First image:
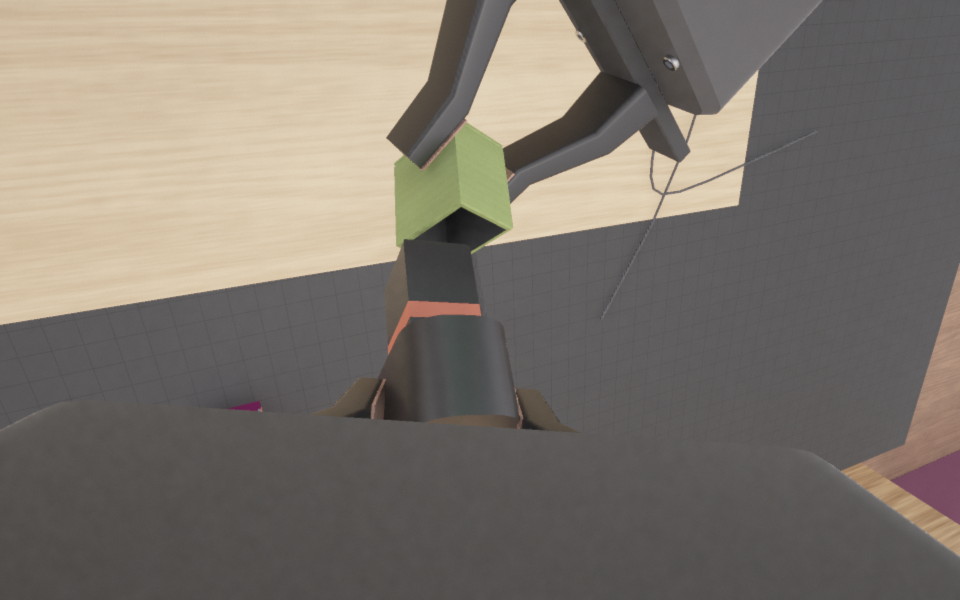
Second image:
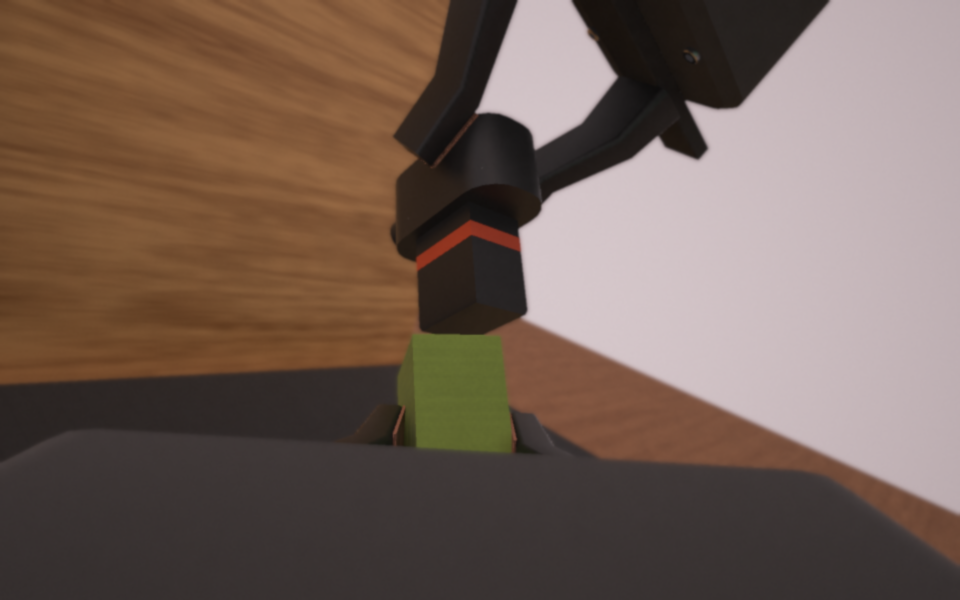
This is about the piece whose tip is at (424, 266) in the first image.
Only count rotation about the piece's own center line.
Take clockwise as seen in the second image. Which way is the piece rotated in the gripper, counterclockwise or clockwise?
Counterclockwise

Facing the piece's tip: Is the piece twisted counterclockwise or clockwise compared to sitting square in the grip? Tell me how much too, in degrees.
14.8° counterclockwise
